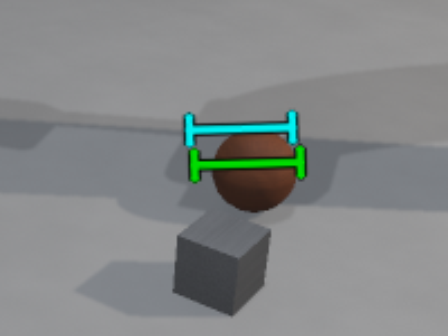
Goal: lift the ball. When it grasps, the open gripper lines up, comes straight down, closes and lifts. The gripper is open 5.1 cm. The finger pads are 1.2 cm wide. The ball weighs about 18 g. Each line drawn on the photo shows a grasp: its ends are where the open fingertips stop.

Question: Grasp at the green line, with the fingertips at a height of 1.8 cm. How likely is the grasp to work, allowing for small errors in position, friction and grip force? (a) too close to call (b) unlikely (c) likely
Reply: c
